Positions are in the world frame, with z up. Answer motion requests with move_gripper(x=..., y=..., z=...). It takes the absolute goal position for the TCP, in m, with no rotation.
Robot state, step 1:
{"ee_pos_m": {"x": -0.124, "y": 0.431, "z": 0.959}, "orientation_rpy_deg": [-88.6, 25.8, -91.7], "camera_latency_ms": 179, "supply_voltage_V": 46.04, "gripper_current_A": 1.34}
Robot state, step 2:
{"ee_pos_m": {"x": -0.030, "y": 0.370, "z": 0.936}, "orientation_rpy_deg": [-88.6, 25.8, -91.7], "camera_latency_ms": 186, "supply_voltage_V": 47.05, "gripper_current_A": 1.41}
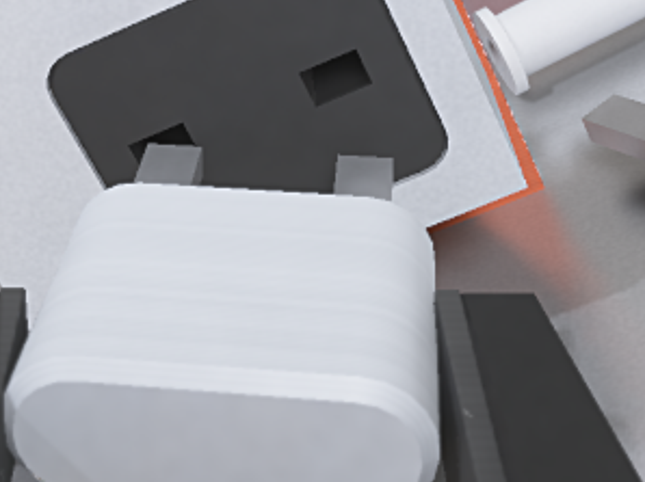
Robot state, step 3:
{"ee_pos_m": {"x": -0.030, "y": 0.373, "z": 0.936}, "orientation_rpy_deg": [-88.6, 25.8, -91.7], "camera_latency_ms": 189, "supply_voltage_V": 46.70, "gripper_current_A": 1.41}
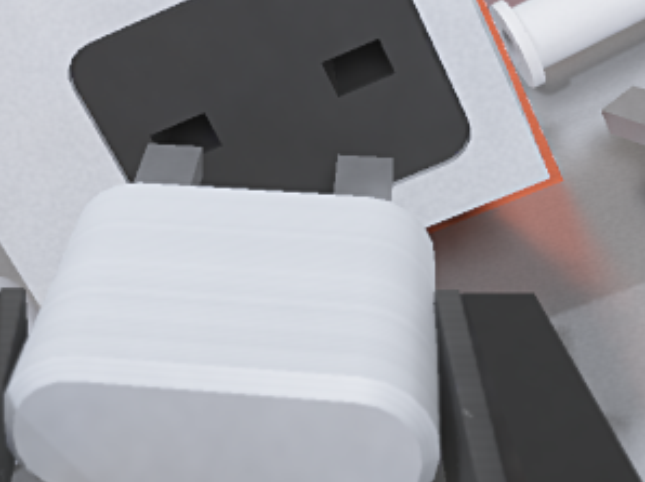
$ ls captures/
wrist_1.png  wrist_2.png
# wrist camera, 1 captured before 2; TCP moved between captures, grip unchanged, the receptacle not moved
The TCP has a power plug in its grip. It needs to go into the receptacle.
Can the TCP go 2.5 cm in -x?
move_gripper(x=-0.055, y=0.373, z=0.936)
